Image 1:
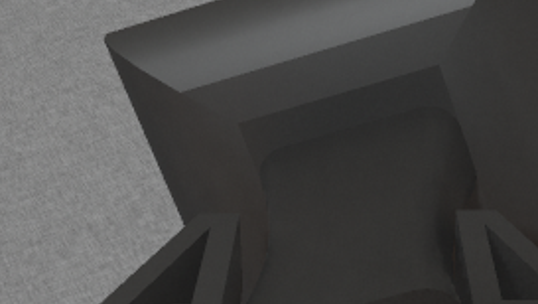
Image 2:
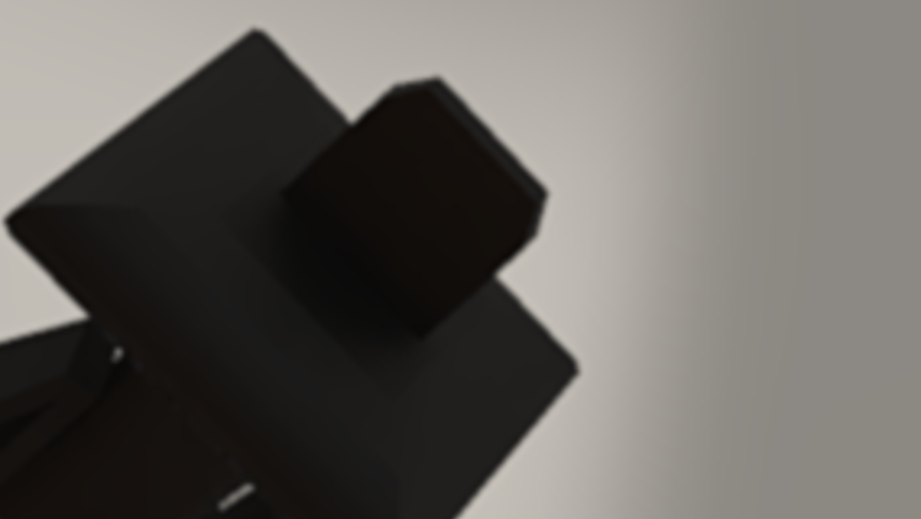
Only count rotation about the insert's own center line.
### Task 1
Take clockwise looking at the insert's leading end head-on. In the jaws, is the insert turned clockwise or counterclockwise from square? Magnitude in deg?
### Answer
18.5 degrees clockwise
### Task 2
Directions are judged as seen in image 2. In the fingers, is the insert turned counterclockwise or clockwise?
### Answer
clockwise
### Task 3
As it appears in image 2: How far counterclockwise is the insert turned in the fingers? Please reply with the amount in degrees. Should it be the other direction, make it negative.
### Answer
-18.5
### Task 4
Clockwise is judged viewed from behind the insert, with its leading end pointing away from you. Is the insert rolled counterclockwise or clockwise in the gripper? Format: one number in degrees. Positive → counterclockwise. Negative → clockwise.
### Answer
18.5
